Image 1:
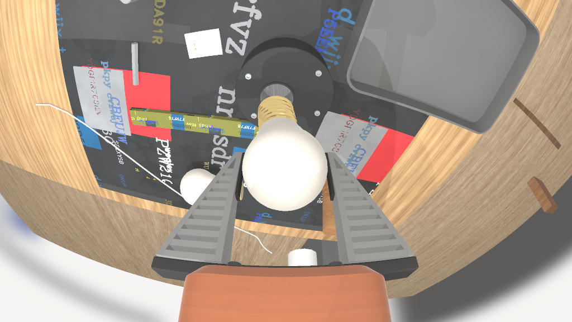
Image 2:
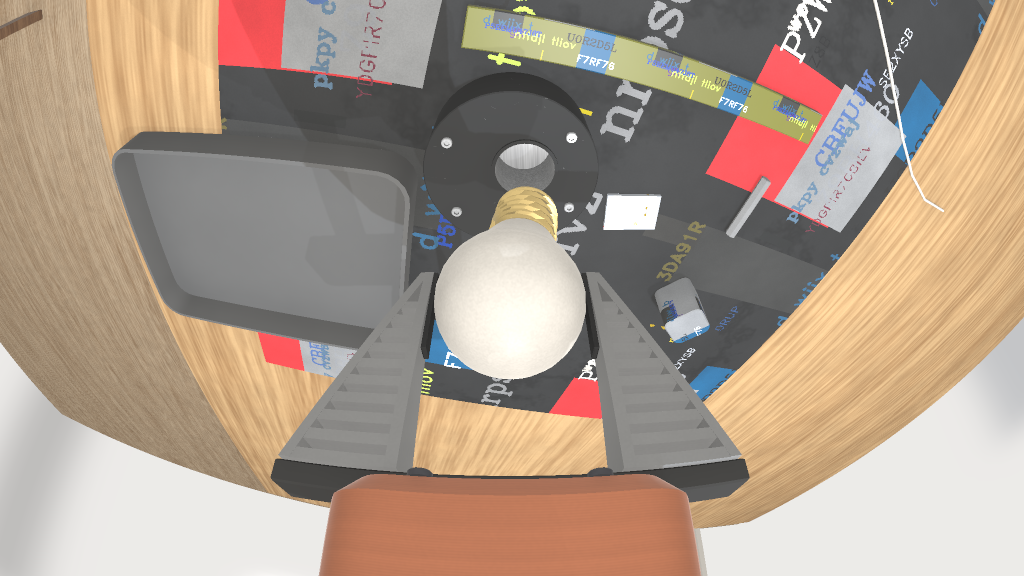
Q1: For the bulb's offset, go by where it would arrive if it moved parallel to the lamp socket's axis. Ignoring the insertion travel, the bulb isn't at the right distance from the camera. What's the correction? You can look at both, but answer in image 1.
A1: Move it farther from the camera.
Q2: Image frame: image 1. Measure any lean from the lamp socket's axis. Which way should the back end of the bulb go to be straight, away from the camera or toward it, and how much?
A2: Toward the camera, 3 degrees.
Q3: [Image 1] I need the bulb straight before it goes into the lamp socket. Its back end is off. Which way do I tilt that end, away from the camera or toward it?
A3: Toward the camera.
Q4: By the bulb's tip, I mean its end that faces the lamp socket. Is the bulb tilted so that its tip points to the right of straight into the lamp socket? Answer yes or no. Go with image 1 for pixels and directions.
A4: no
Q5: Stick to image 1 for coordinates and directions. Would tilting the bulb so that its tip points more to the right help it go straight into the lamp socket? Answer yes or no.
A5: yes
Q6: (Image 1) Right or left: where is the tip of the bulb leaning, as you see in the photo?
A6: left
